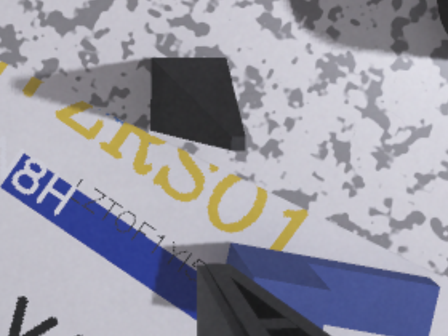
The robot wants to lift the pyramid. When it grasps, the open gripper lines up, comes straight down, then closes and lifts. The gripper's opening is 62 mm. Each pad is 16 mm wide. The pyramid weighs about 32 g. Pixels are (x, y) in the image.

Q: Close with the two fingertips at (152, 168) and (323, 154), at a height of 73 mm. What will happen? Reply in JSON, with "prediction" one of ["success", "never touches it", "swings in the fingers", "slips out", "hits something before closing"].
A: {"prediction": "success"}
